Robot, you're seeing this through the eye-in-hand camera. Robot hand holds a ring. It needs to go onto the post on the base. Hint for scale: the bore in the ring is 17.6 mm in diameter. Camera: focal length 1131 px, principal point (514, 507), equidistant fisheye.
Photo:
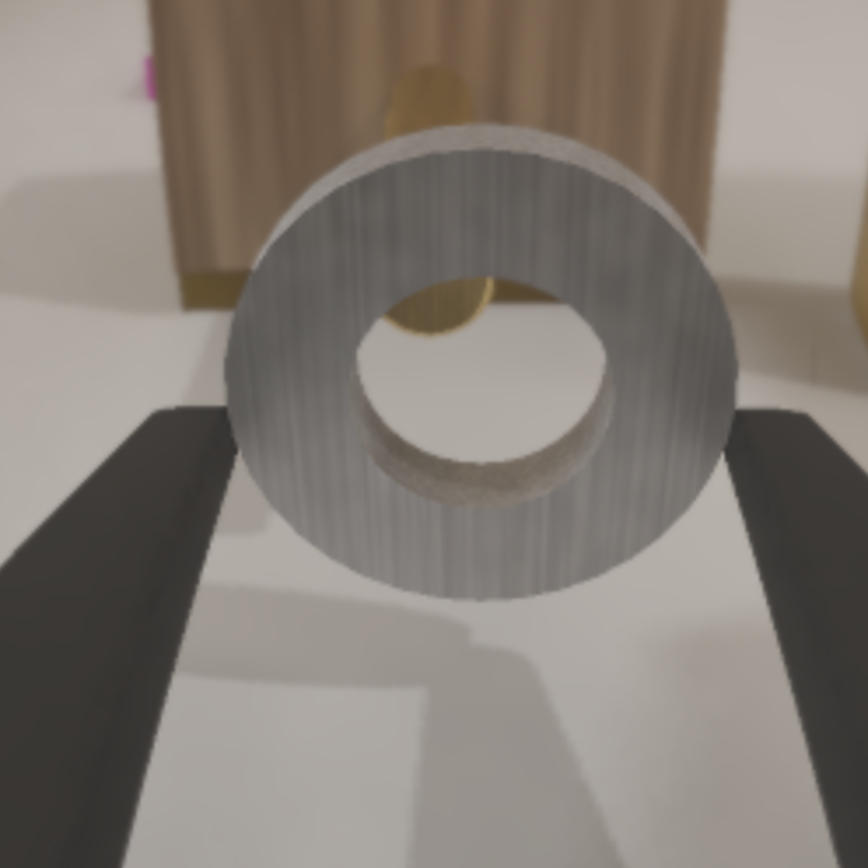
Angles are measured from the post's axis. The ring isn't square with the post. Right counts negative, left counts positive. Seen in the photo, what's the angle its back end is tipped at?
2°

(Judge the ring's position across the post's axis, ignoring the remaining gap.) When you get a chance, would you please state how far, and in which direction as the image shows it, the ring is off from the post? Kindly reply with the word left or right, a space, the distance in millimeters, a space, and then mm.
right 3.6 mm

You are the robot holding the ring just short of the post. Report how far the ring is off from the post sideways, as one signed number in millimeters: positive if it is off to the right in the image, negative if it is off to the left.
+3.6 mm

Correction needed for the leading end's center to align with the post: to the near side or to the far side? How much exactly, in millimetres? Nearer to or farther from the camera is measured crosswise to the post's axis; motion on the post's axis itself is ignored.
near side, 0.8 mm

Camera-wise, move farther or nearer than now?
Nearer
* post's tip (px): (430, 283)
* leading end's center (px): (481, 358)
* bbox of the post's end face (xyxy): [374, 231, 485, 333]
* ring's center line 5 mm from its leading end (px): (481, 392)
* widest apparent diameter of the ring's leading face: 480 px
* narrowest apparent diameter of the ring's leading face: 426 px
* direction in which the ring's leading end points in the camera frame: [-0.02, -0.57, 0.82]
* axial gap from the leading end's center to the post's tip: 11.7 mm
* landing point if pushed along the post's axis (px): (475, 290)
